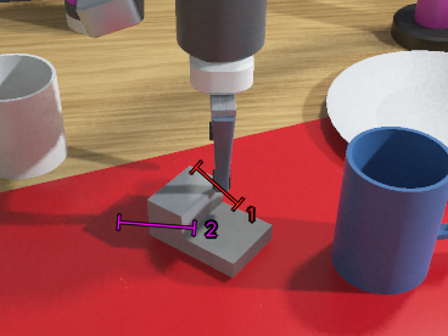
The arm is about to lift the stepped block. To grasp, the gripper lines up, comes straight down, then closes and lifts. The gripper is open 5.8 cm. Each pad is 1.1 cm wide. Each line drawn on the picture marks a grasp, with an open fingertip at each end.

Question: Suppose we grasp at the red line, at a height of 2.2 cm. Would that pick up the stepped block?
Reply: No.
